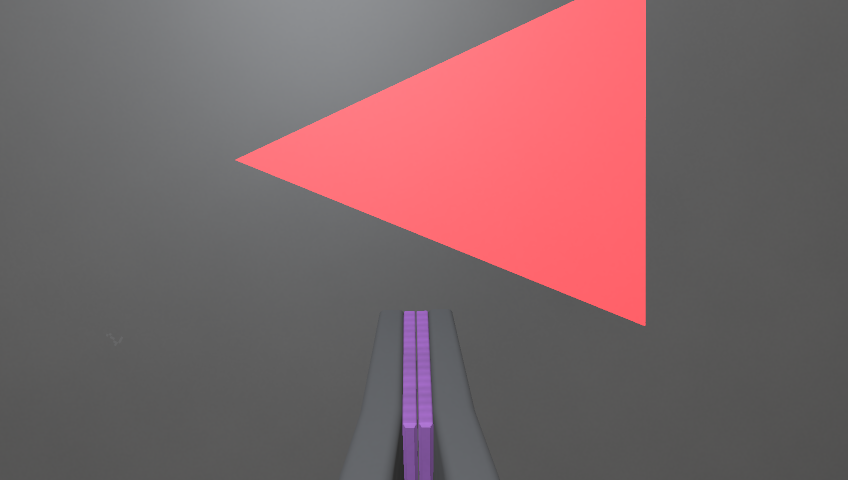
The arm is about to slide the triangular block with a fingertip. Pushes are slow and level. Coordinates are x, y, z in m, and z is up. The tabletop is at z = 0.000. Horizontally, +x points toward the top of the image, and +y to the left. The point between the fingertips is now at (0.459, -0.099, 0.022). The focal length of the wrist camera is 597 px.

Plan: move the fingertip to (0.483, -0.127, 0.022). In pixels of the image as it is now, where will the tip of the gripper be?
(551, 237)

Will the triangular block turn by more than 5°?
Yes

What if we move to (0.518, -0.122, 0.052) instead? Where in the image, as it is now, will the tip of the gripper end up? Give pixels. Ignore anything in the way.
(569, 14)
